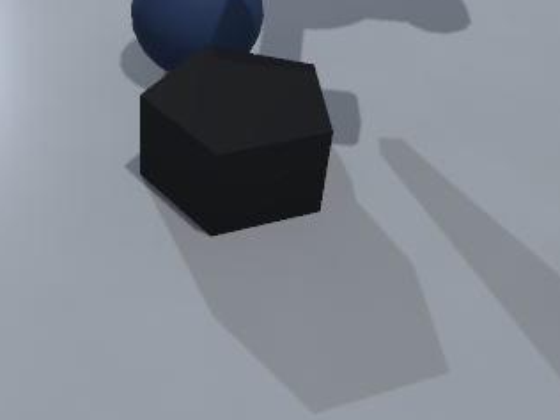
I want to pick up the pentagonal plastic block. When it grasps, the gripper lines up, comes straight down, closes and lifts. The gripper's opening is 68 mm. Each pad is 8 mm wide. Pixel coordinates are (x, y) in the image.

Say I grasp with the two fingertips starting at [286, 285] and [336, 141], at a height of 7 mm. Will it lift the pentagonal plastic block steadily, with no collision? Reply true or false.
false
